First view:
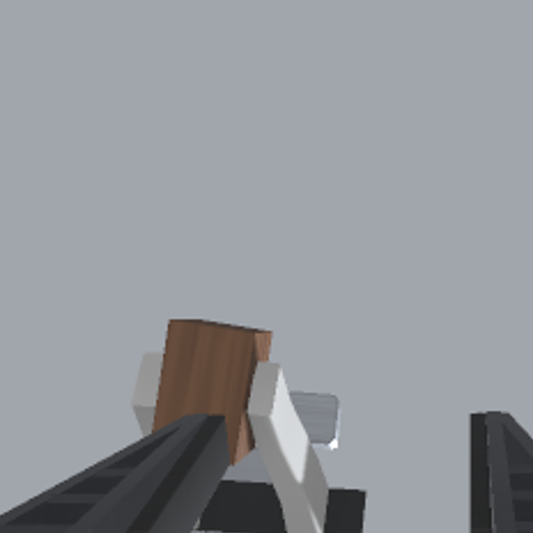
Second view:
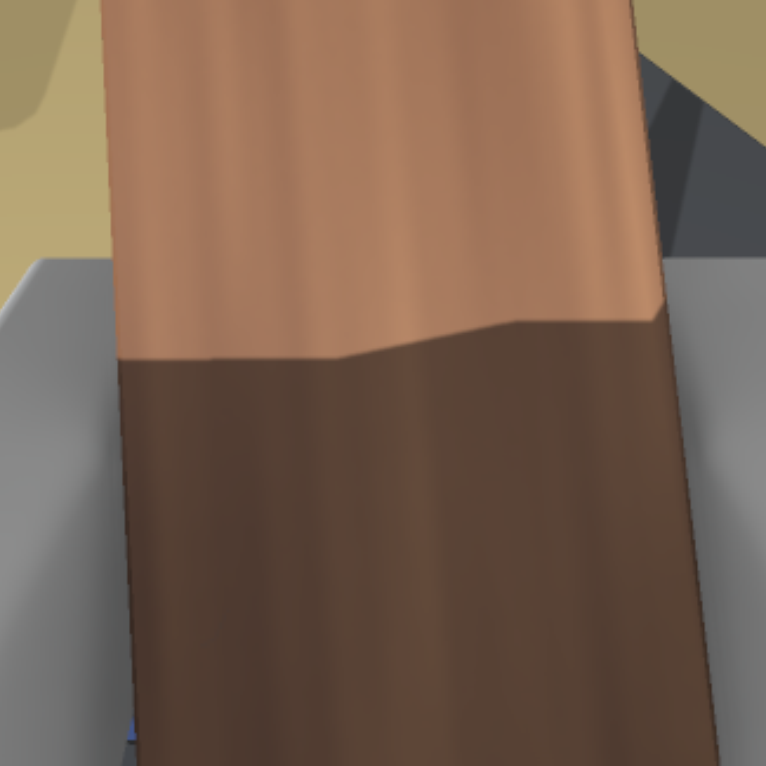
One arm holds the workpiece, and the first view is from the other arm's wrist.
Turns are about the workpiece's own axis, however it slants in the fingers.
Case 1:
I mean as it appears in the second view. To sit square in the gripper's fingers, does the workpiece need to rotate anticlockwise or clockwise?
clockwise
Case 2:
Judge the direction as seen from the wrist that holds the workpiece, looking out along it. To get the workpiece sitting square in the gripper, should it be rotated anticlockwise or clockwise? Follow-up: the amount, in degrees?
4.6° clockwise
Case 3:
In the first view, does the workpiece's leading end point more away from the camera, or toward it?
toward
